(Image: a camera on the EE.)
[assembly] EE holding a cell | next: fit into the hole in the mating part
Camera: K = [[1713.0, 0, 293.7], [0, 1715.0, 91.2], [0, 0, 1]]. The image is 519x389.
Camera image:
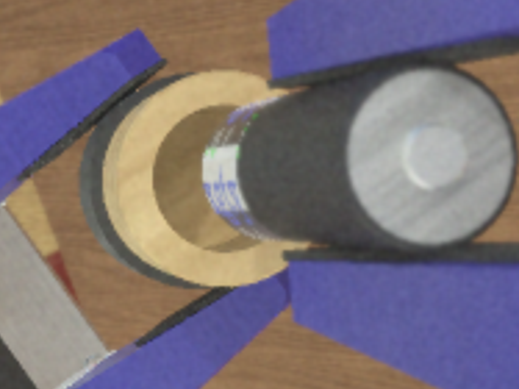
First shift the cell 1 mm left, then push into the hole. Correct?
Not yet. Tilt the cell's back end 4° left, pivoting on its tip. Then make that move, and push it straight in.

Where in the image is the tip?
(269, 170)

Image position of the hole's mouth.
(225, 178)

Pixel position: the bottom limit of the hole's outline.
(225, 252)

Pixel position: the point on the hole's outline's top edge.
(226, 104)

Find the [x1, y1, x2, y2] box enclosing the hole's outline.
[152, 104, 298, 252]

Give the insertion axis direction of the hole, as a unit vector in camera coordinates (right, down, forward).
[-0.19, 0.06, 0.98]

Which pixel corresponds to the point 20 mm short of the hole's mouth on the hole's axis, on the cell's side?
(254, 176)

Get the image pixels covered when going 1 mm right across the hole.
8.5

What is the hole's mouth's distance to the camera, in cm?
19.9 cm

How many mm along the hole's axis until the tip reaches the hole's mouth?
Hard to tell when looking along the axis: about 11 to 32 mm. A look from the side would settle it.

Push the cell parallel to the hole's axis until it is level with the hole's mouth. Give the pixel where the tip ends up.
(234, 173)

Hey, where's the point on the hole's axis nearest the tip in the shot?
(259, 175)
